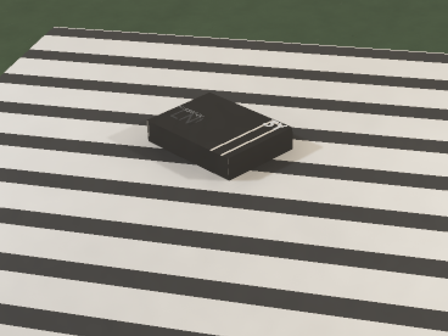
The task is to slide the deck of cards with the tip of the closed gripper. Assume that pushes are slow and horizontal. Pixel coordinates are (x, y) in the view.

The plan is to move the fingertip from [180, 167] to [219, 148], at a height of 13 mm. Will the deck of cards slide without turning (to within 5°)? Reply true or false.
false
